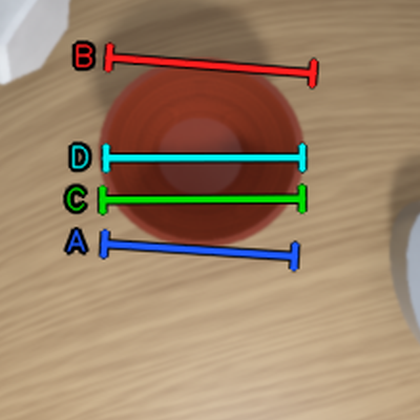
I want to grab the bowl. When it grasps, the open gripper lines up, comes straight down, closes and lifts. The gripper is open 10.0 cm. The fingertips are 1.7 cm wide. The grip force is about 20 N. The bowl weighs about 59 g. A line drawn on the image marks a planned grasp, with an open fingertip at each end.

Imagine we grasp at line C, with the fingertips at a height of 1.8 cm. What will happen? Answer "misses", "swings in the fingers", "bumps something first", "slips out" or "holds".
holds
